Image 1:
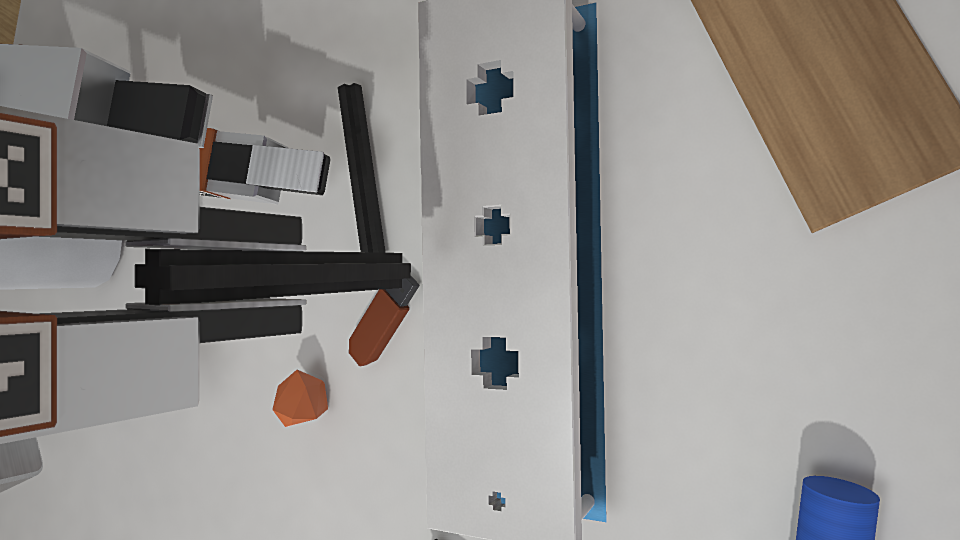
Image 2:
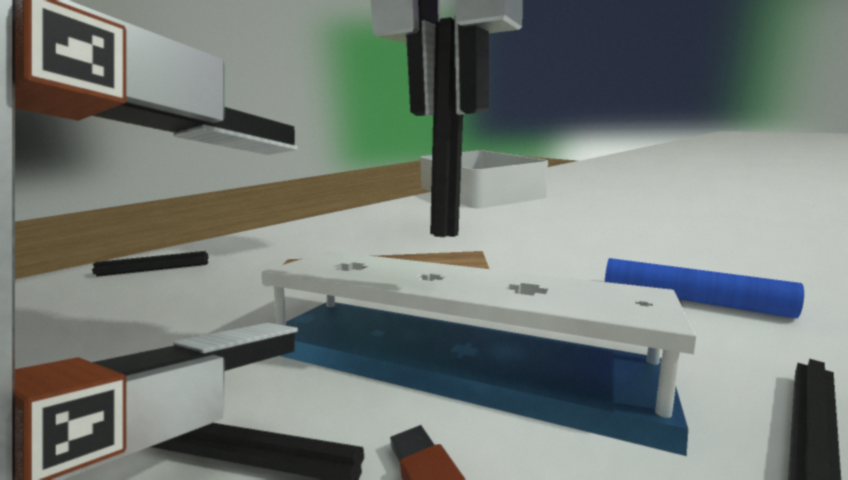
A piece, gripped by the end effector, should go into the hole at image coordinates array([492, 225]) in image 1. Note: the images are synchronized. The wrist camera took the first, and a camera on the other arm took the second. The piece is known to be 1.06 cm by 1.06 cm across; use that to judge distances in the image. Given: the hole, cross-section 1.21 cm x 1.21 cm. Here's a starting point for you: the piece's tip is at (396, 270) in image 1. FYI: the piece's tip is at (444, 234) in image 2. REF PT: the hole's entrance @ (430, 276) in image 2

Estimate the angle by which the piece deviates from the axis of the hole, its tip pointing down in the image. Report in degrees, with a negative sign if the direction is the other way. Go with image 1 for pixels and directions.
-1
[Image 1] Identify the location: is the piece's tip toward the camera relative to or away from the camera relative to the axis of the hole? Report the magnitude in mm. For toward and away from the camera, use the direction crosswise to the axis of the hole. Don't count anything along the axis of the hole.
away, 19.3 mm
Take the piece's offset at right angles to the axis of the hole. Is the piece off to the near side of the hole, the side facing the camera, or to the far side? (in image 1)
far
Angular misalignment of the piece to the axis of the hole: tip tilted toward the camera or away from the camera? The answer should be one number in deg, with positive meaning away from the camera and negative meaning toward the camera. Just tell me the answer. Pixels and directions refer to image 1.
-1
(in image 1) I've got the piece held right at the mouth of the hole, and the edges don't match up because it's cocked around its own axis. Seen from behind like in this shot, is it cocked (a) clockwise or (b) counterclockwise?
a
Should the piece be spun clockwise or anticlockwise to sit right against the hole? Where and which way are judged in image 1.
anticlockwise
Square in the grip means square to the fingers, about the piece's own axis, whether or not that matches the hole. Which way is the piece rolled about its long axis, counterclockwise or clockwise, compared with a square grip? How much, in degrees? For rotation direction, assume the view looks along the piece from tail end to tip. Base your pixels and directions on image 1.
clockwise, 2°
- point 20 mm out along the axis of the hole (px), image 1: (463, 220)
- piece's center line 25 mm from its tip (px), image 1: (342, 271)
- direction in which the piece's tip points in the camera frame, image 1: [0.45, -0.02, 0.89]
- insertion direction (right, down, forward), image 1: [0.43, 0.00, 0.90]
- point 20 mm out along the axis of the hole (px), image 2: (431, 235)
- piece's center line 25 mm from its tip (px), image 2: (446, 172)
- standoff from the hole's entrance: 24.5 mm
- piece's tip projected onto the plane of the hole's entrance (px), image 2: (443, 293)
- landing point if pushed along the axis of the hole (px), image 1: (437, 270)
